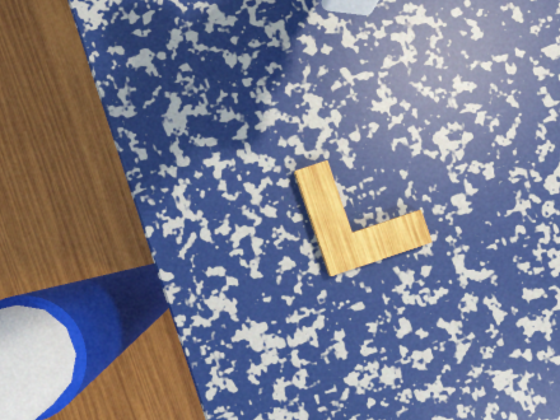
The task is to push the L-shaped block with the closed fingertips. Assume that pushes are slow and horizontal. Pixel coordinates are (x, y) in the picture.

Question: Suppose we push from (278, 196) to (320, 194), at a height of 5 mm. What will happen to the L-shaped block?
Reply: It slides, and turns clockwise by about 15° (seen from above).
